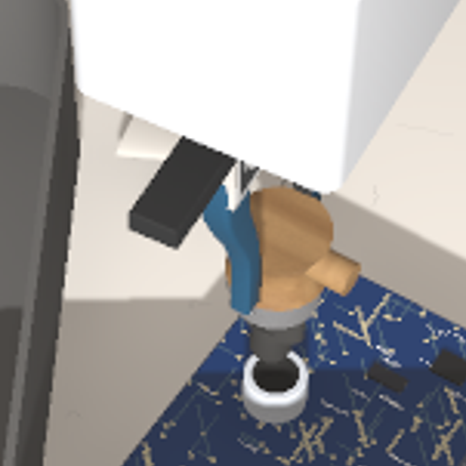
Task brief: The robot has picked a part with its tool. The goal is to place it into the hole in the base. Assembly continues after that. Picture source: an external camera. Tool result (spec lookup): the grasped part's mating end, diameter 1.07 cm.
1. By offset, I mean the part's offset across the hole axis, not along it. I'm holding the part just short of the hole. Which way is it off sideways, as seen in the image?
Left.
